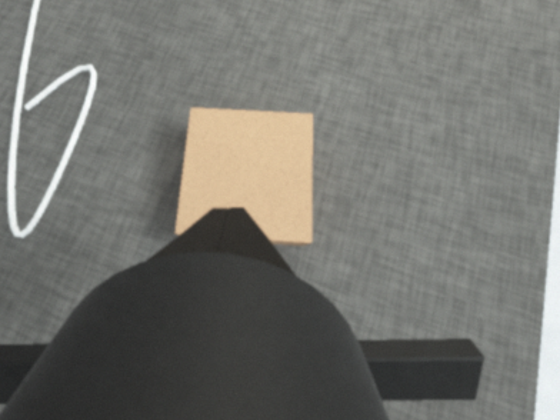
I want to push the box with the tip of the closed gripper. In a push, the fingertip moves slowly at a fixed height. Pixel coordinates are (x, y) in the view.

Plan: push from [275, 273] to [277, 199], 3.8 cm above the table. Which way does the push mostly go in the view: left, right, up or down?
up

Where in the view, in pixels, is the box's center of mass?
[247, 177]

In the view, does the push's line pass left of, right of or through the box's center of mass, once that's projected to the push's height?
Right of it

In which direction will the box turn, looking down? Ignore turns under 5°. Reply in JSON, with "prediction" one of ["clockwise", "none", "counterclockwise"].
{"prediction": "counterclockwise"}
